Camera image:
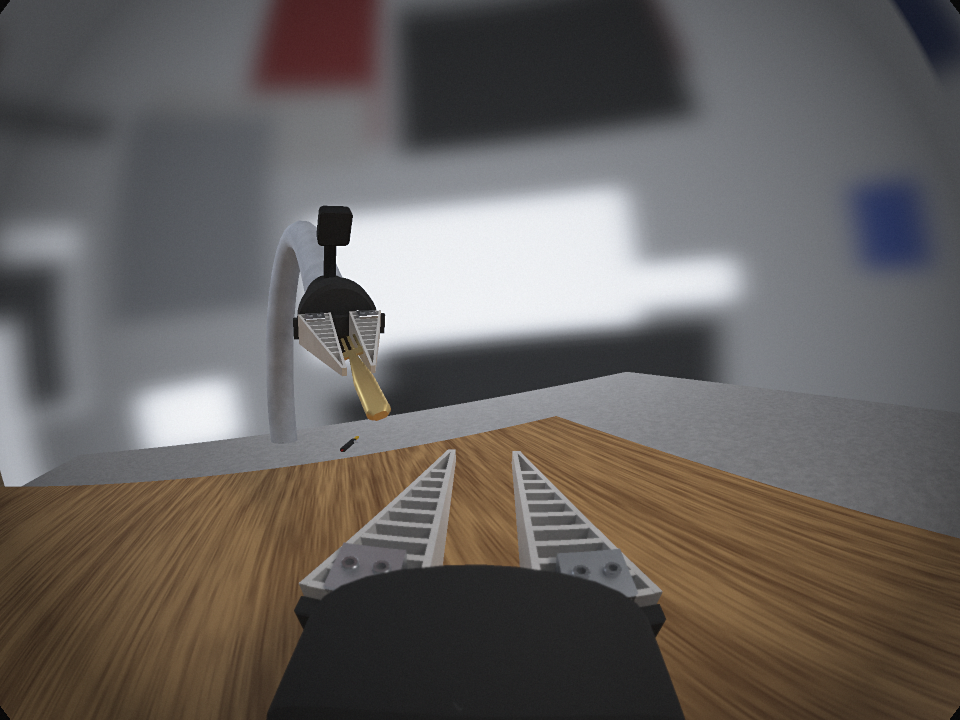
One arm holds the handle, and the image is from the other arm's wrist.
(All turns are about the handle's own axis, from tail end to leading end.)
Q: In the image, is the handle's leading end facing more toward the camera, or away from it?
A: toward

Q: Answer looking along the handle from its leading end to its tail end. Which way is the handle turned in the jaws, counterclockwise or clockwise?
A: counterclockwise
